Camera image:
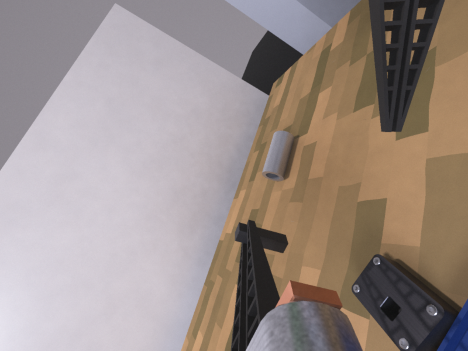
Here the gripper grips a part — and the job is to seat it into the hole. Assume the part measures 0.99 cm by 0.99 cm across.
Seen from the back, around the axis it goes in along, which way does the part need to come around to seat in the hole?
Counterclockwise
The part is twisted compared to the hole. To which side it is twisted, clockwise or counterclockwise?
Clockwise
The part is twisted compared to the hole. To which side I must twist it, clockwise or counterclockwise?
Counterclockwise
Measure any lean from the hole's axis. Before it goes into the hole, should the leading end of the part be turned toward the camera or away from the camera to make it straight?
away
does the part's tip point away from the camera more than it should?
no
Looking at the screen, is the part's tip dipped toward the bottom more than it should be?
No
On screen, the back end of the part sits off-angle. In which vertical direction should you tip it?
Up
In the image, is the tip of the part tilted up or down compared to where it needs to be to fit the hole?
up
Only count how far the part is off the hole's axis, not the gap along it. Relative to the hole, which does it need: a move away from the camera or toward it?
toward
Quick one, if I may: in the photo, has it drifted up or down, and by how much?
Up, 16 mm
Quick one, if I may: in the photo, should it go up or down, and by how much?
Down, 16 mm
